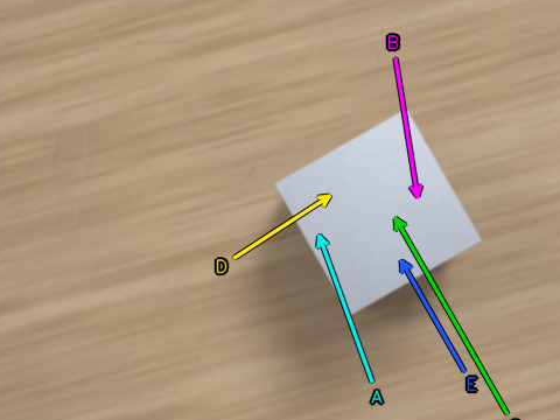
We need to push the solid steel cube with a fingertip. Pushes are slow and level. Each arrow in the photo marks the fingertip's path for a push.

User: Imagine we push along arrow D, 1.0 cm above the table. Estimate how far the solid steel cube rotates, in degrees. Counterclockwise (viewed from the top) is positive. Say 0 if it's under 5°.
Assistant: -28
